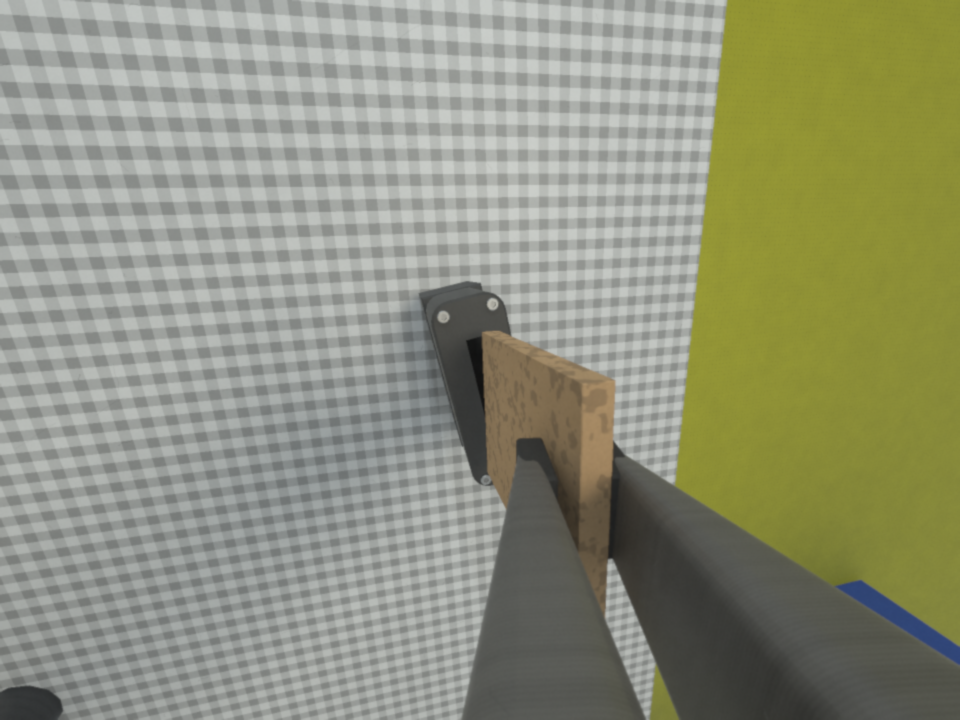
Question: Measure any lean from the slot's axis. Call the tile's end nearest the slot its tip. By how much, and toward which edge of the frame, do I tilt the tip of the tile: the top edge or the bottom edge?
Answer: 2° toward the top edge
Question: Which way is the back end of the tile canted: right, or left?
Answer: It's canted right.
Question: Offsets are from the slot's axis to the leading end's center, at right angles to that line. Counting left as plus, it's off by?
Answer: 1.3 mm
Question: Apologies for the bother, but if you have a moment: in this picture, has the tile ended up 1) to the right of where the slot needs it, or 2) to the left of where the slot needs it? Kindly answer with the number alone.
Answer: 2
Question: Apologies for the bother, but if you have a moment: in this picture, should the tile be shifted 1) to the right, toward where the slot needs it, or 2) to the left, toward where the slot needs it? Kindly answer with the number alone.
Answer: 1
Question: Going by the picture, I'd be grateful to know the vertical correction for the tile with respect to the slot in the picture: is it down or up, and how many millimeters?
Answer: Down, 3.8 mm
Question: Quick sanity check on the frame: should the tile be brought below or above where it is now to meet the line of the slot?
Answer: Below
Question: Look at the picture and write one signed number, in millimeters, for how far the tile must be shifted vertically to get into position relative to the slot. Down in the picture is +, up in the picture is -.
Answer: +3.8 mm
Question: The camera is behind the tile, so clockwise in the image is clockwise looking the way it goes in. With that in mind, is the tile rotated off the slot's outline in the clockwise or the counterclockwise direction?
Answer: It's rotated off in the clockwise direction.
